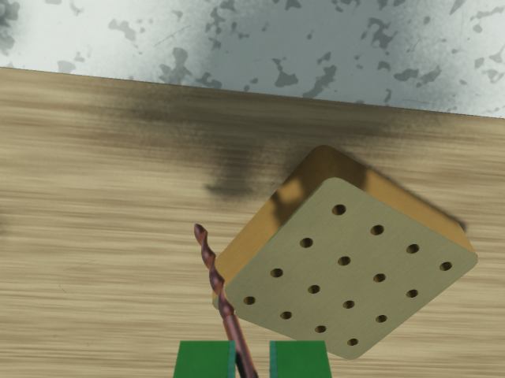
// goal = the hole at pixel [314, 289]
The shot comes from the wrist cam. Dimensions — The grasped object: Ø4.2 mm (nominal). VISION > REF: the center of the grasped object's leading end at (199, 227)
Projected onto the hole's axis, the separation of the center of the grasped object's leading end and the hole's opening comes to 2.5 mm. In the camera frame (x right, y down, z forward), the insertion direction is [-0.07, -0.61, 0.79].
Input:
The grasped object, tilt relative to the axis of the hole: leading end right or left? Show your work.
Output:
Leading end at (199, 227)
50 mm back along its center line: (243, 359)
If it were straight, that would be at (196, 367)
The difference has a component of 46.9 px right
At about 4.19 px/mm, that's 46.9 / 4.19 = 11.2 mm
Its tail end leans asin(11.2 / 50) = 13° that way, so its leading end points left
So: Left

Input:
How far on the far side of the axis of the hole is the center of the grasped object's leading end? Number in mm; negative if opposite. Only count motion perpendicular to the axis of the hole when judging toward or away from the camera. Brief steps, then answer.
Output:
Leading end at (199, 227), hole at (314, 289)
Gap along the axis ≈ 2.5 mm
Pushed straight in, it lands at (199, 221)
Its miss has a component of 79.7 px to the near side
Scale that way ≈ 2.09 px/mm
Offset = 79.7 / 2.09 = 38.1 mm
So: -38.1

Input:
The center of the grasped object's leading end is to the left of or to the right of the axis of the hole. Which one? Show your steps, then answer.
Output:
Leading end at (199, 227), hole at (314, 289)
Gap along the axis ≈ 2.5 mm
Pushed straight in, it lands at (199, 221)
Its miss has a component of 106.1 px left
Scale that way ≈ 2.95 px/mm
Offset = 106.1 / 2.95 = 36.0 mm
So: Left

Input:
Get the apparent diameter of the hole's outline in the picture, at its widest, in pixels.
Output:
13

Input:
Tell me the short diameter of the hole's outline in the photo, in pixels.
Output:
8

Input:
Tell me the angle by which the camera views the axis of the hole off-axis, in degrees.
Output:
50

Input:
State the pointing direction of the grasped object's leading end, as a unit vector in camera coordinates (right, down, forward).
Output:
[-0.29, -0.58, 0.76]
